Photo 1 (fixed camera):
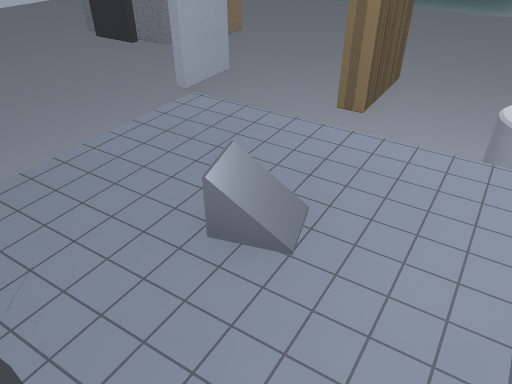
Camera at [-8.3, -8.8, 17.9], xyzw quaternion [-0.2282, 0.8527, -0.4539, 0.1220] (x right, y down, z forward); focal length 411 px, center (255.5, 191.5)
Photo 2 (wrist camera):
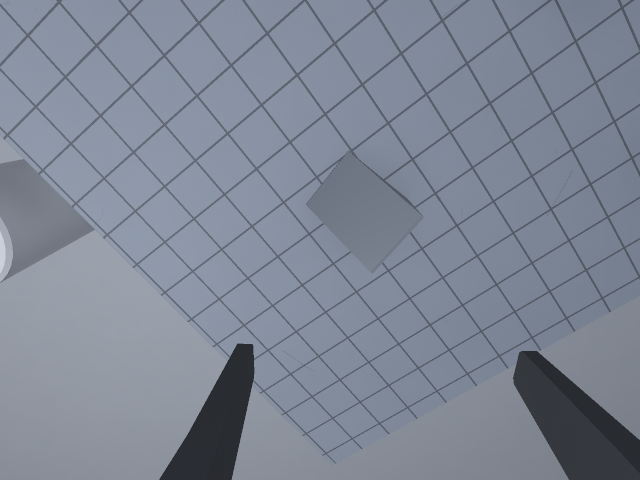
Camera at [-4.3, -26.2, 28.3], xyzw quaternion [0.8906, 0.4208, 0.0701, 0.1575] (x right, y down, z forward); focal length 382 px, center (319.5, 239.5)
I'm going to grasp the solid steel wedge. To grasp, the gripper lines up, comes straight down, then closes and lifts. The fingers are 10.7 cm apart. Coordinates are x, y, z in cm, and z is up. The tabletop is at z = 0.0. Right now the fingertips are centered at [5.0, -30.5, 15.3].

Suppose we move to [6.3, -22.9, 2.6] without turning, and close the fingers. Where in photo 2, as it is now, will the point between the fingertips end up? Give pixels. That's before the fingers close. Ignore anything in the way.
[458, 195]

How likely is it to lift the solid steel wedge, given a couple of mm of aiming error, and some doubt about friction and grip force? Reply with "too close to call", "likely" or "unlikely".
unlikely

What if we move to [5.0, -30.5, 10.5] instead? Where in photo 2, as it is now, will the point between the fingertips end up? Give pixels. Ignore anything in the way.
[371, 303]

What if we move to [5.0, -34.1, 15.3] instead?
[318, 405]

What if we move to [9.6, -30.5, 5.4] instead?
[402, 312]

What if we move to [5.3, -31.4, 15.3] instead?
[371, 377]
